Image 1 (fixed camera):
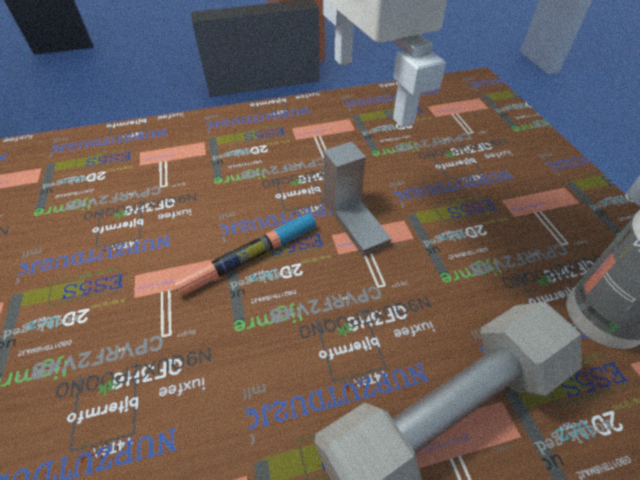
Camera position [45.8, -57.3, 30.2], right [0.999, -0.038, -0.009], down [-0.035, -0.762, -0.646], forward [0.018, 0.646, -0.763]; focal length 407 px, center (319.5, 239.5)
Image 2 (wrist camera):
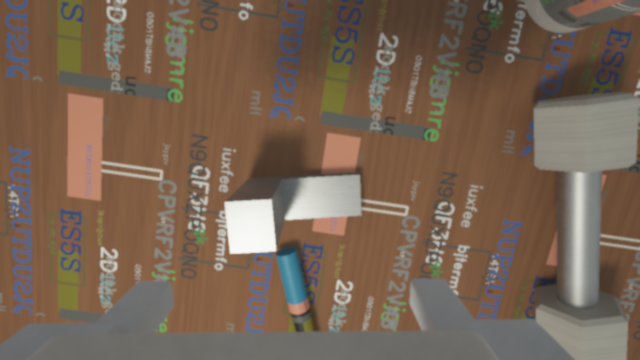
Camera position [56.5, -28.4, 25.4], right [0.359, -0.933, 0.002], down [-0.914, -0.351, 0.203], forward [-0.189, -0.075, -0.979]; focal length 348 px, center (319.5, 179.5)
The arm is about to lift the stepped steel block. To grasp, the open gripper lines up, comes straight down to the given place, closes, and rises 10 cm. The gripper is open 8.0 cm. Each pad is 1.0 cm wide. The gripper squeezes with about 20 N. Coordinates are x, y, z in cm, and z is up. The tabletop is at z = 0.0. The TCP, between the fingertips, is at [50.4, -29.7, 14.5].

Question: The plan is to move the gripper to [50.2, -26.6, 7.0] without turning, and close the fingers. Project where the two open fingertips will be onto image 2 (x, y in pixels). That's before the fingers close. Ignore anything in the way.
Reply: [173, 205] and [319, 204]

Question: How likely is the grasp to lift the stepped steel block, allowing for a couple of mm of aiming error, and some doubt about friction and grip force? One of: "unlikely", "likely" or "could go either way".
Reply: unlikely

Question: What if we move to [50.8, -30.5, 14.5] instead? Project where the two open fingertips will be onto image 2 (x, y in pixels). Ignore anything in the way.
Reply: [199, 289] and [433, 287]
